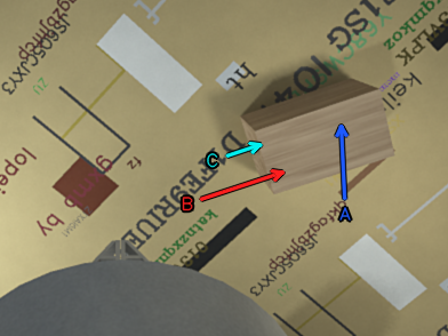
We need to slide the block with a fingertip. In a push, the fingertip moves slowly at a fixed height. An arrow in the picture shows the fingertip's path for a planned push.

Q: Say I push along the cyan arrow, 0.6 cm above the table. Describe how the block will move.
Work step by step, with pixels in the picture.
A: The push goes from (227, 155) to (260, 144).
In the picture, it goes mostly right.
The center of mass is at (313, 134). Projected to the push's height, it's at (307, 130).
The push's line passes through the center of mass.
Pushing right, through the center of mass, slides it with almost no turn.
Answer: It slides along with almost no turn.
